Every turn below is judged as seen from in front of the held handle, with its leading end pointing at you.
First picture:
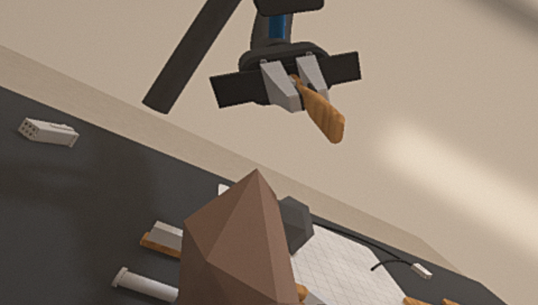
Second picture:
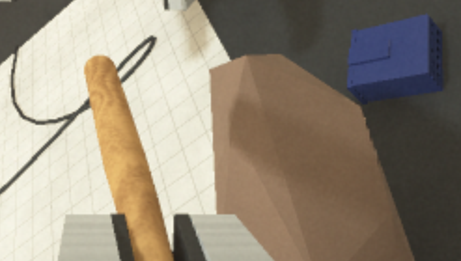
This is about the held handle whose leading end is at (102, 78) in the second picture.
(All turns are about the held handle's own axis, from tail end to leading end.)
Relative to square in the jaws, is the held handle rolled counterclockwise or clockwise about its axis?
clockwise

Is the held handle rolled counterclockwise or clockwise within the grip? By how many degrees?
clockwise, 17°
